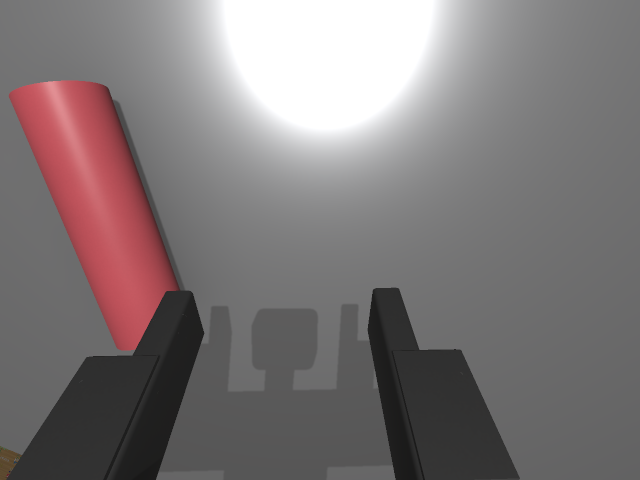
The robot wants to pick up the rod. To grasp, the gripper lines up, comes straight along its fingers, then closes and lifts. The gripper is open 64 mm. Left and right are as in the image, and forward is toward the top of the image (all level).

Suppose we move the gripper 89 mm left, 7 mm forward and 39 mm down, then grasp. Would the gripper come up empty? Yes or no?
Yes

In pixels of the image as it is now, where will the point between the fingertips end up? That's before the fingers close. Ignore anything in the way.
(104, 265)

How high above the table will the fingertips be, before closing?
39 mm
